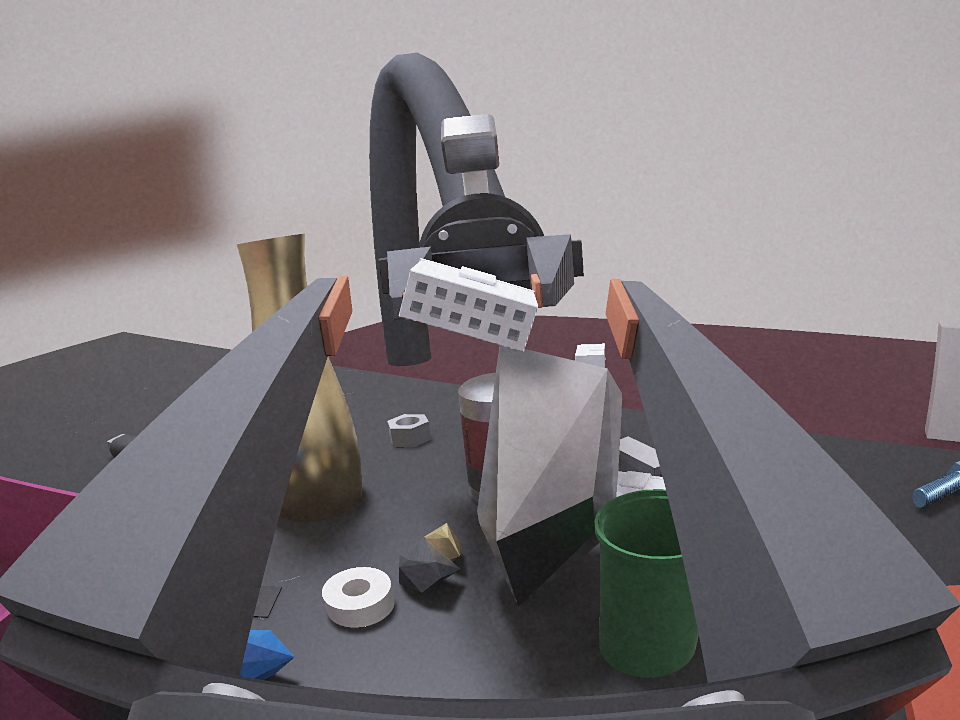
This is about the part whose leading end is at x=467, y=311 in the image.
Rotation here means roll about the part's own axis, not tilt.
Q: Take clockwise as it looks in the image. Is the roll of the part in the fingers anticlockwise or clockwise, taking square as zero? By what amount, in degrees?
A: clockwise, 22 degrees

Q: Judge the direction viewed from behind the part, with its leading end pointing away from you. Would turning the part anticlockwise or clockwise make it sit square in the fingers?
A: clockwise

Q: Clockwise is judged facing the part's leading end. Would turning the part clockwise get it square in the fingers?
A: no
